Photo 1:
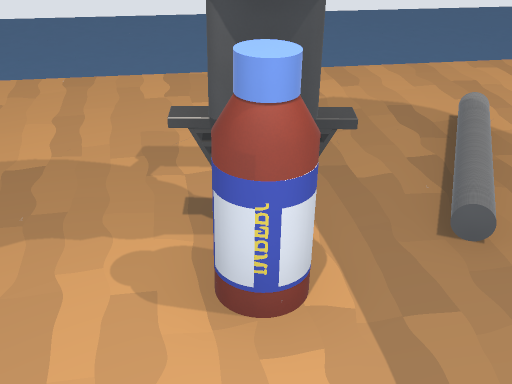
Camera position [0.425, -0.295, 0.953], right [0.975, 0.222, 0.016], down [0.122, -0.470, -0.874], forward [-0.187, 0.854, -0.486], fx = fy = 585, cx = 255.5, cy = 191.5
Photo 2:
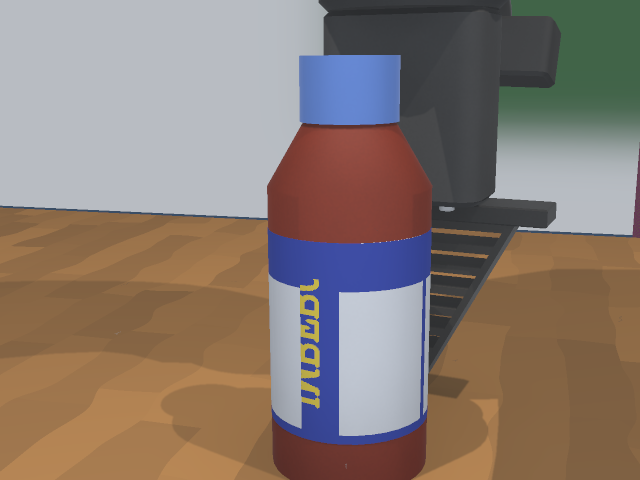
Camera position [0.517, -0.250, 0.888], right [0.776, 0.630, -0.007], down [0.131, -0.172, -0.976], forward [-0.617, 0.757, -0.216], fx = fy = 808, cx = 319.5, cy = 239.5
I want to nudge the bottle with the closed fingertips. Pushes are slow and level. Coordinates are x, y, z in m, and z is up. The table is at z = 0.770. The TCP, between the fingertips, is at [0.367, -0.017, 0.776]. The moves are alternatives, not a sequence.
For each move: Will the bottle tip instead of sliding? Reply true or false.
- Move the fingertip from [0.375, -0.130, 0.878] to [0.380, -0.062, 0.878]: true
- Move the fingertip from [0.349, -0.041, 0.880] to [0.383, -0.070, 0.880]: true
